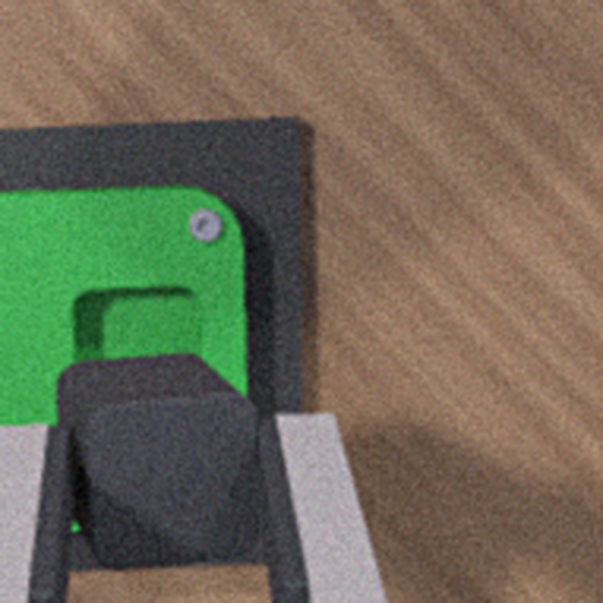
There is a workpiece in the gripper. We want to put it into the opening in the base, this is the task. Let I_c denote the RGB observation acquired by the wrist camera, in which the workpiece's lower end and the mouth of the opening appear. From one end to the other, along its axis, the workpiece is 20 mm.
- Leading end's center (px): (134, 432)
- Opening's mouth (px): (137, 351)
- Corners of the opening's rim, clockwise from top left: (69, 289), (200, 284), (204, 412), (76, 416)
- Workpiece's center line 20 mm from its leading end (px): (175, 483)
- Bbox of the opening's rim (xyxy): [69, 284, 204, 416]
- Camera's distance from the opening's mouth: 22.1 cm
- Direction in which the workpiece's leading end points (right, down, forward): [-0.23, -0.28, 0.93]
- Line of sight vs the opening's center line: 10°

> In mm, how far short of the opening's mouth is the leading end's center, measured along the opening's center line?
Can't tell exactly from nearly end-on: probably 44 to 67 mm. A side view would settle it.
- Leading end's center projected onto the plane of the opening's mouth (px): (137, 363)

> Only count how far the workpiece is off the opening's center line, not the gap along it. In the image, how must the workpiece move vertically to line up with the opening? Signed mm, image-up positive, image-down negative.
+1.9 mm

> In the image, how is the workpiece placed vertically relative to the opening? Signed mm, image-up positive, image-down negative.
-1.9 mm

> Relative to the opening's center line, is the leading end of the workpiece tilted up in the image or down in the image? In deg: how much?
Up, 4°

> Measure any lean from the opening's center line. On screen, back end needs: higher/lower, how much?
Higher, 4°

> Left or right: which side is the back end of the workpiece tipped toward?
Right

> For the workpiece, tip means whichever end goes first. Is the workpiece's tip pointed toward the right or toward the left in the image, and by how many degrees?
Toward the left, 13°
